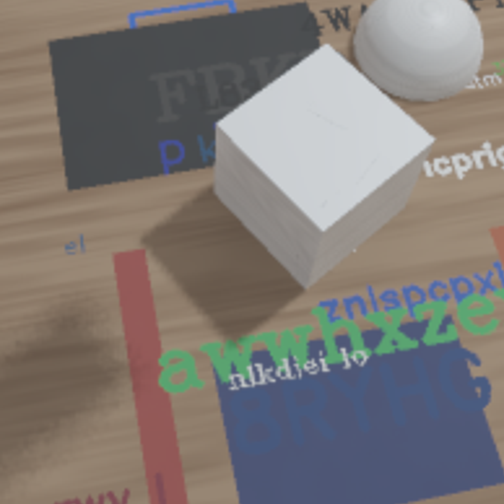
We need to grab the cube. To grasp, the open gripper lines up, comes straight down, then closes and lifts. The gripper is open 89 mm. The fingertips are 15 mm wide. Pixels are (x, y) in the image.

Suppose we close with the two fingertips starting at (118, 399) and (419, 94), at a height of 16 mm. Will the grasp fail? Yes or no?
No
